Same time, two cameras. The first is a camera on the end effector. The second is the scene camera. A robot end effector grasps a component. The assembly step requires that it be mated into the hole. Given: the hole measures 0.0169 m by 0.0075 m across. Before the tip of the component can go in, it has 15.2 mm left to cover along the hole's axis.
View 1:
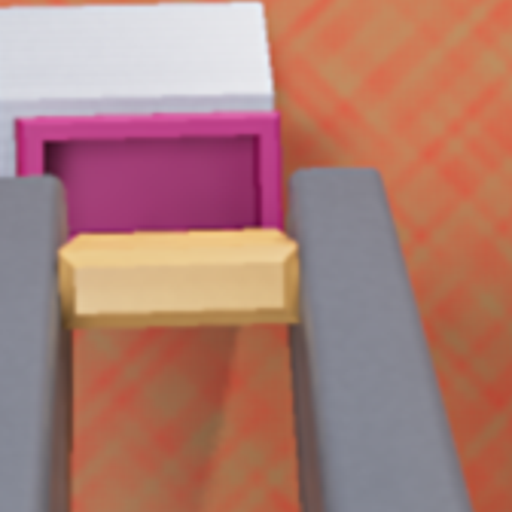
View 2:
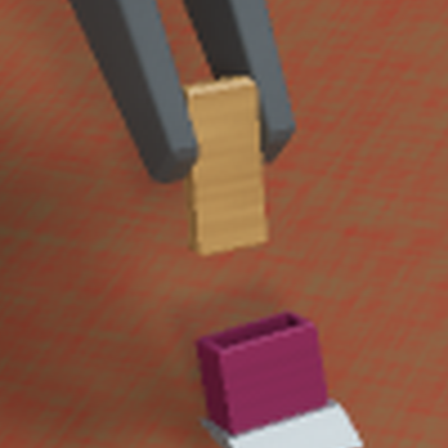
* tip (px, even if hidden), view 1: (178, 264)
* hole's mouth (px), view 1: (152, 185)
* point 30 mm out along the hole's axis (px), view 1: (190, 201)
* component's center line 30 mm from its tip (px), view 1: (179, 285)
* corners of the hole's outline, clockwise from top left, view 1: (41, 140), (260, 134), (262, 230), (44, 237)
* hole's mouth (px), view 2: (255, 330)
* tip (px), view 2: (228, 249)
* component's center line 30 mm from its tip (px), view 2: (217, 95)
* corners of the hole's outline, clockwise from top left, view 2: (206, 338), (286, 313), (303, 323), (222, 347)
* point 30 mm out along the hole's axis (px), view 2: (229, 179)
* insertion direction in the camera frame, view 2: [0.18, 0.95, 0.25]
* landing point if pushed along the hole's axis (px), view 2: (241, 324)
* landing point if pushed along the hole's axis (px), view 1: (160, 251)

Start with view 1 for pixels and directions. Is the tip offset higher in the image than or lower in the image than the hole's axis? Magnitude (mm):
lower, 5.1 mm

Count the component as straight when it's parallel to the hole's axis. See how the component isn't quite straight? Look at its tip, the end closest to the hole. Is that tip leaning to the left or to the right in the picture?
Right

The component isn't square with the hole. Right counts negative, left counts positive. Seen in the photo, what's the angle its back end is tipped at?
5.2°

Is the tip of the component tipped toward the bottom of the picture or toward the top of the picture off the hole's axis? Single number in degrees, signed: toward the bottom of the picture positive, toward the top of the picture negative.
1.5

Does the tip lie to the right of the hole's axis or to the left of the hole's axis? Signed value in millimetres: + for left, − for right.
-0.6

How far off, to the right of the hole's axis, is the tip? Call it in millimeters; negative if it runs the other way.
0.6
